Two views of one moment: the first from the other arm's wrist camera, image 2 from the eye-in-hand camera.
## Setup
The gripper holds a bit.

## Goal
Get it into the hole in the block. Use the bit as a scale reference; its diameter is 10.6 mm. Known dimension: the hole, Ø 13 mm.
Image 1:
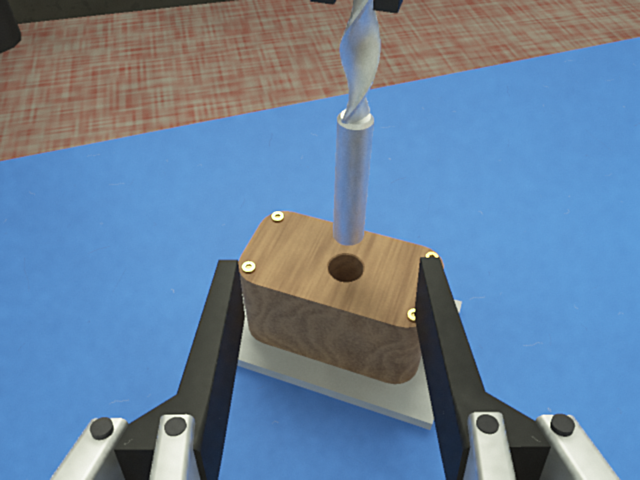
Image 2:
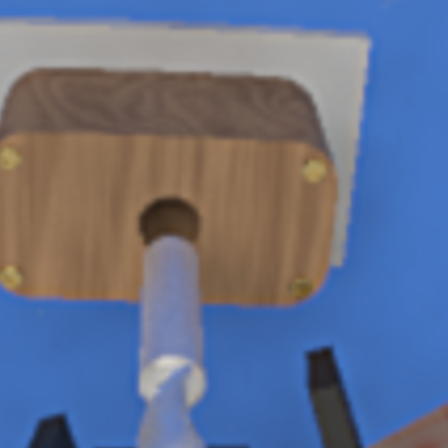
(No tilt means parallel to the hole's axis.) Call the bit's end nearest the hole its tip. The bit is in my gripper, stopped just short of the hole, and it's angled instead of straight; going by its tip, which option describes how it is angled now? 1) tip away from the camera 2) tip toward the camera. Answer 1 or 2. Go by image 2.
1

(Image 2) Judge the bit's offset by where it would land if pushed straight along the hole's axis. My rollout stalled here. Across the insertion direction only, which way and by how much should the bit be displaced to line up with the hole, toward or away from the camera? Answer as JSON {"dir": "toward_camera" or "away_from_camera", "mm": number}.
{"dir": "away_from_camera", "mm": 0.7}
